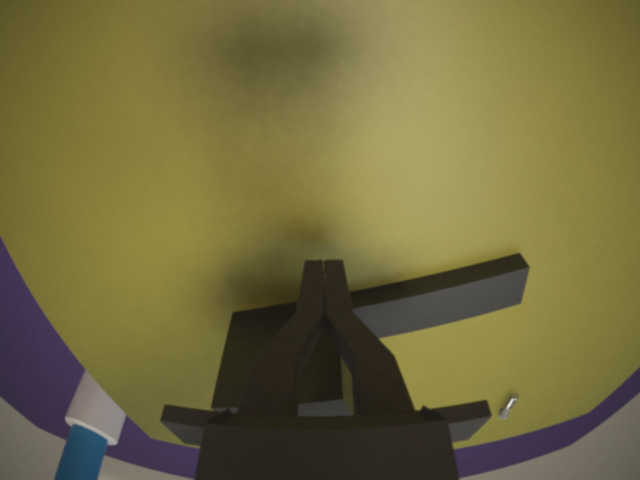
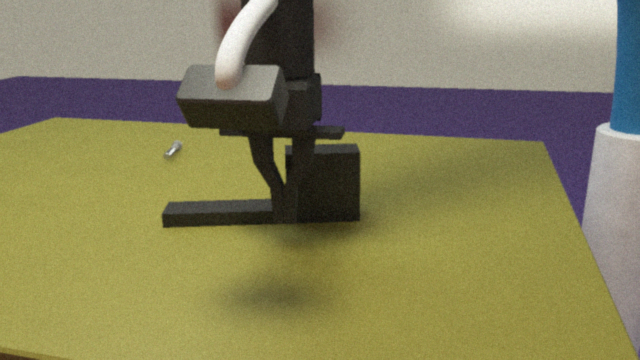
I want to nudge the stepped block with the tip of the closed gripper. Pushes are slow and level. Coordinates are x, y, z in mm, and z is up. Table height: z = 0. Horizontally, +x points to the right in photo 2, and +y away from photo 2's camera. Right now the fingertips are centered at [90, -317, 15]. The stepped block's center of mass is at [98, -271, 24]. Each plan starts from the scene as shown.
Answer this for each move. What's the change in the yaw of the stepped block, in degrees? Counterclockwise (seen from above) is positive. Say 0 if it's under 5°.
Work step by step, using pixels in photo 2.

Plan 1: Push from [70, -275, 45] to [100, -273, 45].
Center of mass: [297, 190]
Path: [263, 167] to [299, 166]
Looking along the push, its line passes 2 mm right of the center of mass.
That leaves almost no lever to turn it.
Answer: 0

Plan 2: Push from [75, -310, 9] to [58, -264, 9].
Center of mass: [297, 190]
Path: [266, 226] to [251, 205]
Looking along the push, its line passes 36 mm left of the center of mass.
Pushing on the left turns it clockwise.
Answer: -24
